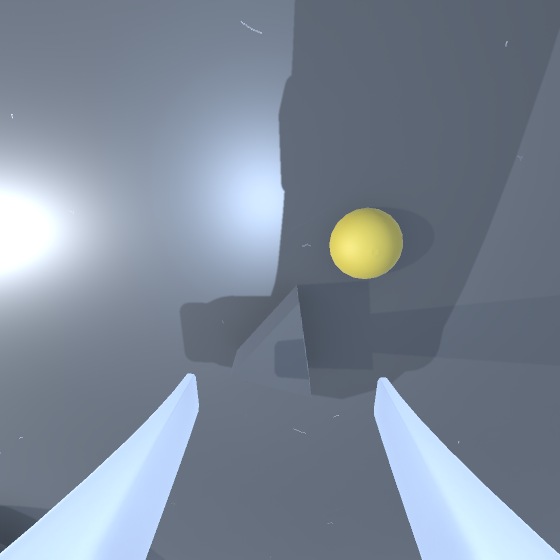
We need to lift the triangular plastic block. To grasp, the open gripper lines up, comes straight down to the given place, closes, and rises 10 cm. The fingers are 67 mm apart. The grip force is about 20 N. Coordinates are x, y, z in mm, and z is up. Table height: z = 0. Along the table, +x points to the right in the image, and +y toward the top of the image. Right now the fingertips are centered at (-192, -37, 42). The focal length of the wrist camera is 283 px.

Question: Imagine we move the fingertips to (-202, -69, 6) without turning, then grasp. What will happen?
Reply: The fingers miss it, and close on air.
